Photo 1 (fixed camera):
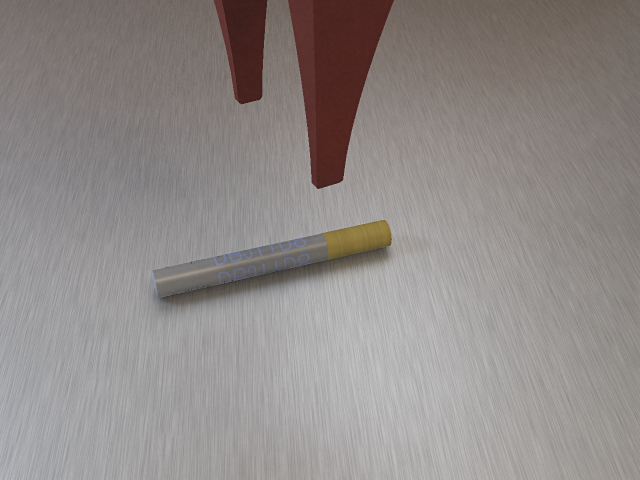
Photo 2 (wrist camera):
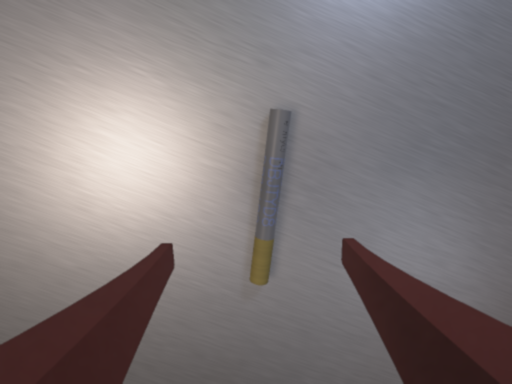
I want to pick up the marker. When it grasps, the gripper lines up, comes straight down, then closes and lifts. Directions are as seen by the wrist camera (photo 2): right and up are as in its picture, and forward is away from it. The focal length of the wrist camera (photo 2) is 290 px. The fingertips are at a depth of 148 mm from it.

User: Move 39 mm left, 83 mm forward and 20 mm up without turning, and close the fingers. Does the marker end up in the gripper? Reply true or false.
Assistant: false

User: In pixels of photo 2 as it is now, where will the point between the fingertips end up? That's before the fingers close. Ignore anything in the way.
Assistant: (207, 205)

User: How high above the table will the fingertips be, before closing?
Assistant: 7 mm
